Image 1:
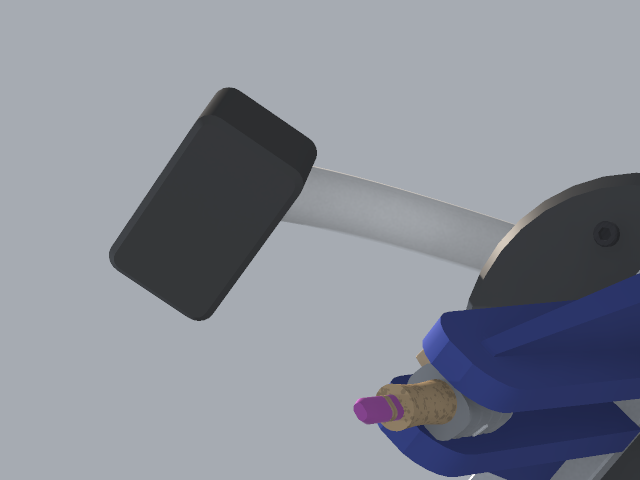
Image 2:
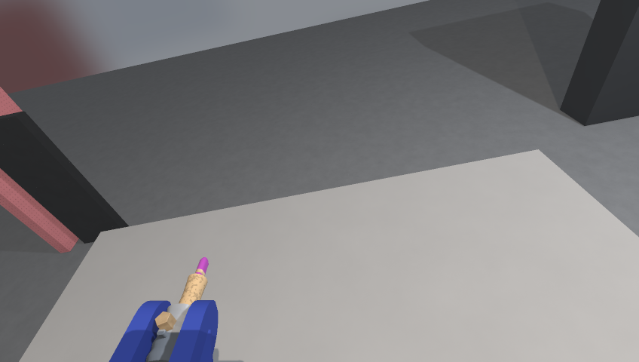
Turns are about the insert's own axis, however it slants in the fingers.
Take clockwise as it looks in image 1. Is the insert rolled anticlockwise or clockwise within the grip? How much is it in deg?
13 degrees clockwise
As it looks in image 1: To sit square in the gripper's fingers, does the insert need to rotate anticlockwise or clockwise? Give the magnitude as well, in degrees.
13 degrees anticlockwise
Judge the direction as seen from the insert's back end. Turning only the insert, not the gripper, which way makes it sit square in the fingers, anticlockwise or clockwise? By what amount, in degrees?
13 degrees clockwise
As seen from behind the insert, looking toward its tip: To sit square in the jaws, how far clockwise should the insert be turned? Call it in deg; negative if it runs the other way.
13
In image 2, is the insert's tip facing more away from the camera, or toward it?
Away
